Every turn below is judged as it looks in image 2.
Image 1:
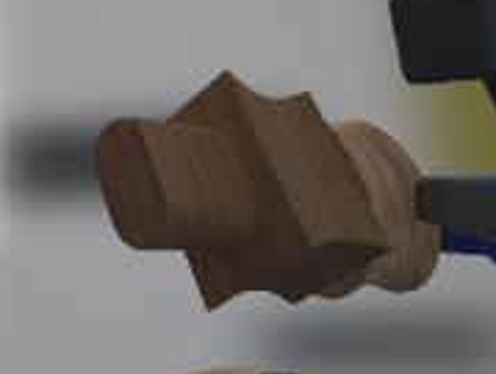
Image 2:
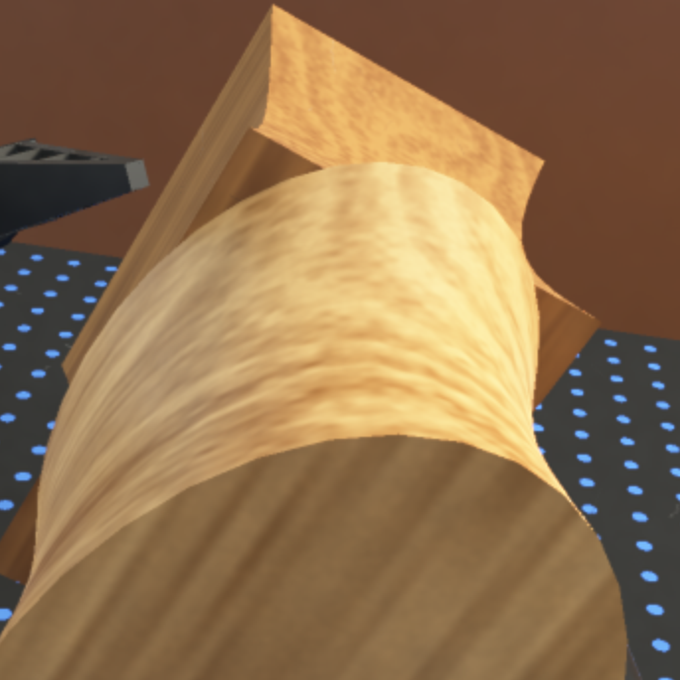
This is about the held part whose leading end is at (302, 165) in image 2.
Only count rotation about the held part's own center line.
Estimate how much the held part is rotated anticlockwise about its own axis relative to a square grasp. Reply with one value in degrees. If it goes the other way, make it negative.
-31
